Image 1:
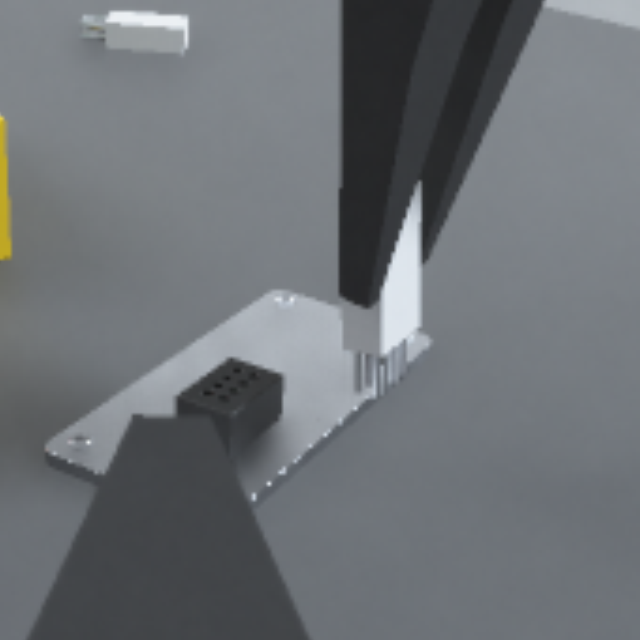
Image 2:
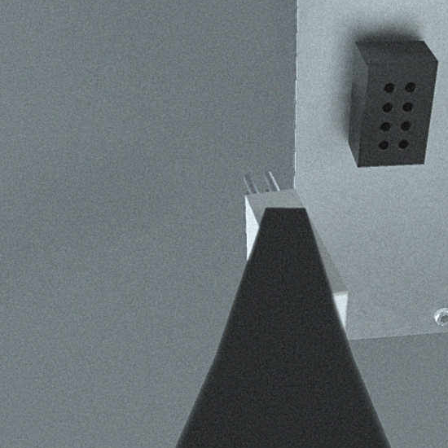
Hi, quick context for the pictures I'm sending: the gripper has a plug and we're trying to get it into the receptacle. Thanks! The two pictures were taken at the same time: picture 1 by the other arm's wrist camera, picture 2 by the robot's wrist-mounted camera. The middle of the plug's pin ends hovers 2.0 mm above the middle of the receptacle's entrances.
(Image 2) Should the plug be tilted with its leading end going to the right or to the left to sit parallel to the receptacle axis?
right
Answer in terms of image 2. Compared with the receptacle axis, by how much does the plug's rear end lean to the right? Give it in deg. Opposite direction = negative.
8
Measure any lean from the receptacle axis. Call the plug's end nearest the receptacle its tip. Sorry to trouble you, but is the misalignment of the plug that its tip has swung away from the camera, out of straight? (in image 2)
No
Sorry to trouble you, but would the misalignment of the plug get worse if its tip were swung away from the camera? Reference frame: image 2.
No
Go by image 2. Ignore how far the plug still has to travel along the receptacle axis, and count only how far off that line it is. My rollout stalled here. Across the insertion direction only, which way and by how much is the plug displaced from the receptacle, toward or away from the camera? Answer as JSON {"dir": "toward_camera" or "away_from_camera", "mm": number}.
{"dir": "away_from_camera", "mm": 6.1}
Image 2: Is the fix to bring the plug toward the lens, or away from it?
Toward the lens, 6.1 mm.
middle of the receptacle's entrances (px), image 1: (231, 384)
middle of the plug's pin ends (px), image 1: (381, 383)
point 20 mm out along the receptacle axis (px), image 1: (237, 282)
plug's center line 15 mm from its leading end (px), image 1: (381, 304)
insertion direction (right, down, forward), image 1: [-0.06, 0.78, 0.62]
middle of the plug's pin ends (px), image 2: (257, 202)
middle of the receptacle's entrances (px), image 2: (397, 117)
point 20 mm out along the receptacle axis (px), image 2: (428, 179)
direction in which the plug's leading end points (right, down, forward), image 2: [-0.30, -0.60, 0.75]
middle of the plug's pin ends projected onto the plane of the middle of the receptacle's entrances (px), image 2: (256, 195)
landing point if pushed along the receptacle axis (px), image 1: (380, 393)
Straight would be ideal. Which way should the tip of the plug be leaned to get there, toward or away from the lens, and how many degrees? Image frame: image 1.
Away from the lens, 4°
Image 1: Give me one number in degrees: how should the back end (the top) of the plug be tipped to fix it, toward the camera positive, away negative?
+4°
